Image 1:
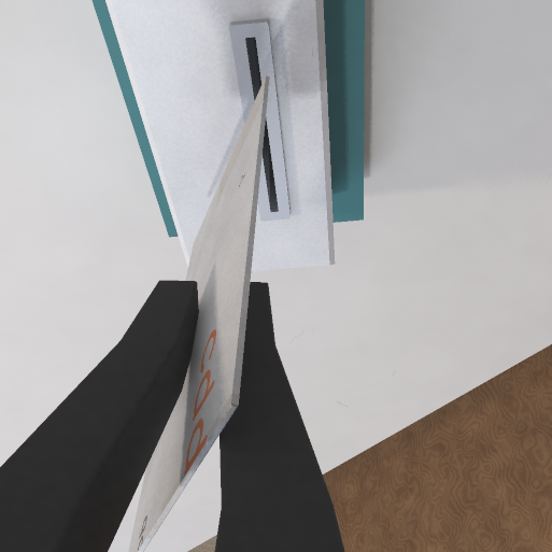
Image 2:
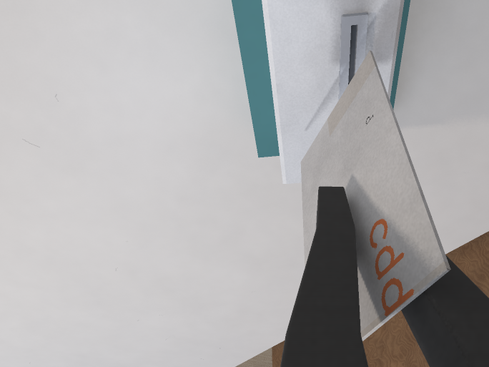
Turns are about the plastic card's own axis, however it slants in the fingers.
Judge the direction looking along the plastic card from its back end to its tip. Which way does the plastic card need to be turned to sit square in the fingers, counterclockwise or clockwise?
Counterclockwise

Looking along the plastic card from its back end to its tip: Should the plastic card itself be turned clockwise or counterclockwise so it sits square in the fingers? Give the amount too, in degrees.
22.5 degrees counterclockwise
